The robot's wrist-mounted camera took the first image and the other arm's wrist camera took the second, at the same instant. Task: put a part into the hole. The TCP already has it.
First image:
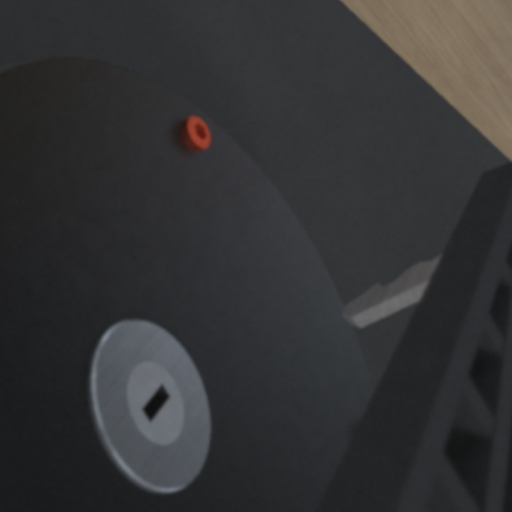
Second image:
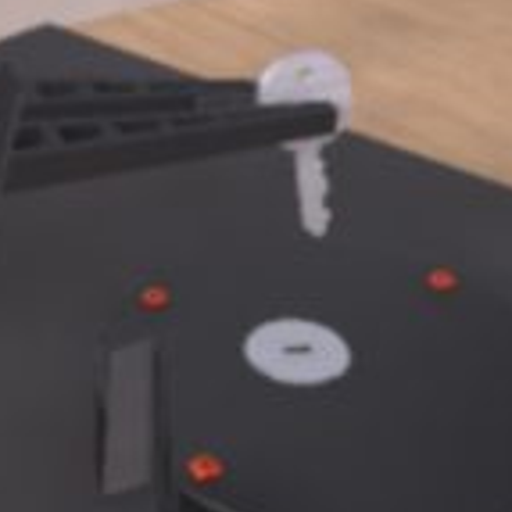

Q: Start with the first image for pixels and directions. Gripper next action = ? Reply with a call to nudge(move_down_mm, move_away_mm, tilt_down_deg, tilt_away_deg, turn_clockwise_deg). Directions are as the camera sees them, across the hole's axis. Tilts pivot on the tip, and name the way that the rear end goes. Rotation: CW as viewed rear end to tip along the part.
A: nudge(2.1, -2.1, 4, 11, 8)
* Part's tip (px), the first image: (348, 314)
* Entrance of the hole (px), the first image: (156, 402)
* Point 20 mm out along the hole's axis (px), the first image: (267, 360)
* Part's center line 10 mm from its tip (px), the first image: (399, 290)
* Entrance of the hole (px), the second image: (297, 349)
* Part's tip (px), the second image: (318, 233)
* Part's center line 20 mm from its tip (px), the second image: (310, 158)
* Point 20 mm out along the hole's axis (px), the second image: (304, 284)
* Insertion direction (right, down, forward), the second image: [-0.02, 0.89, 0.45]
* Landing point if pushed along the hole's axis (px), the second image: (306, 346)
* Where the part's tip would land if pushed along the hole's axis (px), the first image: (159, 386)

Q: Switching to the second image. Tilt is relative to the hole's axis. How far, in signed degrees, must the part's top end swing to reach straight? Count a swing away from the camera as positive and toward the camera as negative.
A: -4°

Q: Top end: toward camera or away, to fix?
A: toward
